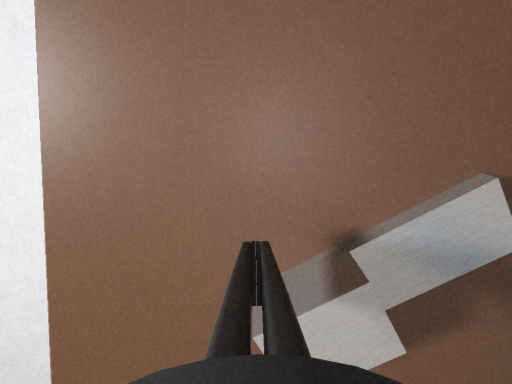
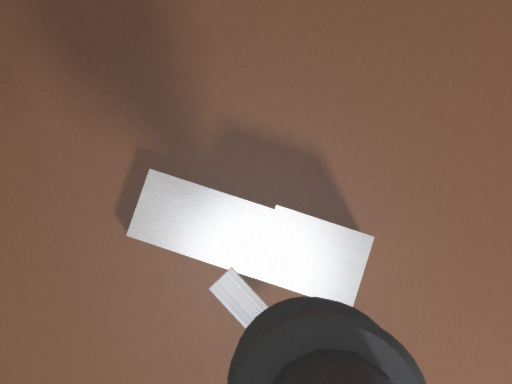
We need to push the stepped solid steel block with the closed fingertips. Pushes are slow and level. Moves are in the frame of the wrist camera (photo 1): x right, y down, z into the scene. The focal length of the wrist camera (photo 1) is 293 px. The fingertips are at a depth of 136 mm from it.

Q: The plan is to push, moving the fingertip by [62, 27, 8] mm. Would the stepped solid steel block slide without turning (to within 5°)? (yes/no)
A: no
